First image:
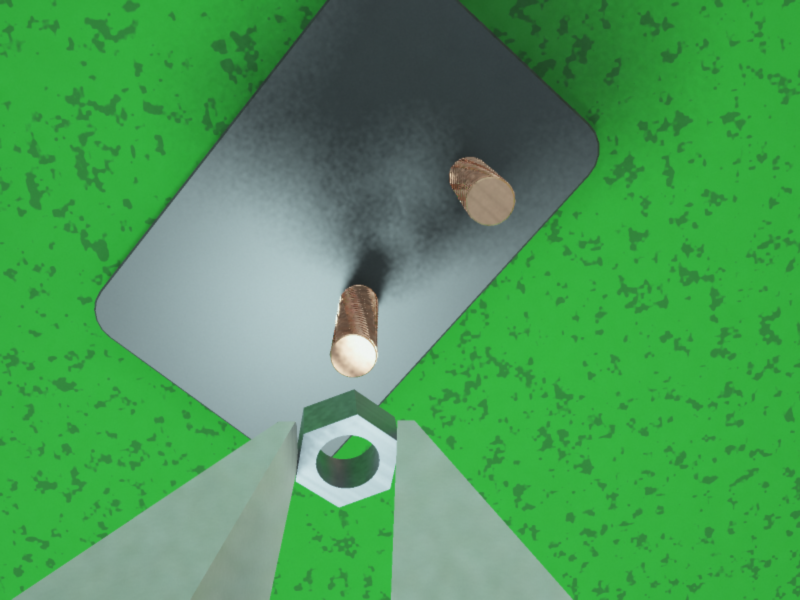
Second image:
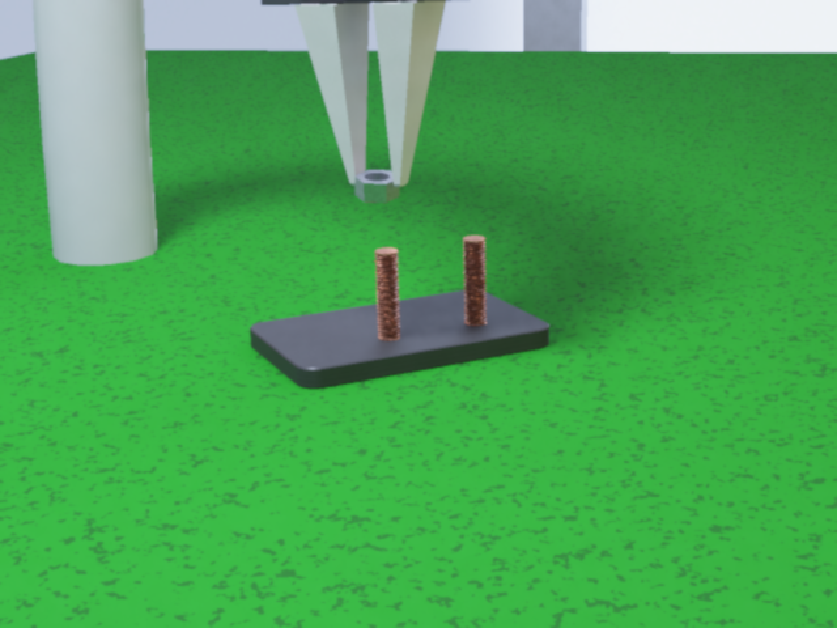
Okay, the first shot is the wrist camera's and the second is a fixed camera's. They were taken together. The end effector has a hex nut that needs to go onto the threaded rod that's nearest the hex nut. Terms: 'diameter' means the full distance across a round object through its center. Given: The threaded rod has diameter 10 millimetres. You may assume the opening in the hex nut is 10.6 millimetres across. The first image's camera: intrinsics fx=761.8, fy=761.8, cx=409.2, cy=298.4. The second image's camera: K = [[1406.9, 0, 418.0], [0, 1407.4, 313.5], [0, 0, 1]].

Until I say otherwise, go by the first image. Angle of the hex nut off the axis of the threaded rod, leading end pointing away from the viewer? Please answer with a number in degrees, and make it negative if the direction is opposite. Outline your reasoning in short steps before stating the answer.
If it were straight, the hex nut would be seen about 26° from end-on
It's seen about 33° from end-on
Its rear end leans 33 - 26 = 7° away from the viewer, so its leading end points toward the viewer
Answer: -7
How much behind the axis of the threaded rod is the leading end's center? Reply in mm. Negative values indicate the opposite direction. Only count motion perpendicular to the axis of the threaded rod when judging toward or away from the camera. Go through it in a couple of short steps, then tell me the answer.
The first image: leading end at (345, 433), threaded rod at (353, 356)
The second image: leading end at (377, 196), threaded rod at (386, 250)
Let g be the gap along the axis, d the offset away from the first image's camera, and s the offset to the right in the first image
s ≈ 0.0 mm
In the first image it looks 13.7 mm out along the axis: 0.35 g + 0.94 d = 13.7
In the second image it looks 22.6 mm out along the axis: 0.97 g - 0.21 d - 0.13 s = 22.6
Solving: g = 24.5 mm, d = 5.5 mm
Answer: 5.5
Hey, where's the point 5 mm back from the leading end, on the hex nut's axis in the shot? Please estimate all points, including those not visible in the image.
(346, 450)
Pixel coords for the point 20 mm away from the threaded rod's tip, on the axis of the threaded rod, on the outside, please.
(349, 395)
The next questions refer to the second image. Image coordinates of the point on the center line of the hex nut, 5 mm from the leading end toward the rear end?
(377, 184)
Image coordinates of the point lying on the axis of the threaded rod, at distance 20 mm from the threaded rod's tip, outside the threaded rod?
(384, 204)
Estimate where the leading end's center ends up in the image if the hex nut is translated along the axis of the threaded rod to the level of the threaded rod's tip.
(379, 253)
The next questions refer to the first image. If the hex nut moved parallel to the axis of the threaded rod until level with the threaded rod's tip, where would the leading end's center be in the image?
(350, 380)
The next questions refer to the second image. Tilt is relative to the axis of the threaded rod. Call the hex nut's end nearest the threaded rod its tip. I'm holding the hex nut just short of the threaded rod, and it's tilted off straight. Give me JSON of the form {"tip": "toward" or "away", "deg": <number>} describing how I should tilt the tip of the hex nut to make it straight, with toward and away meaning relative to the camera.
{"tip": "toward", "deg": 9}
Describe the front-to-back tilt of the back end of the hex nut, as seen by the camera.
Leaning toward the camera
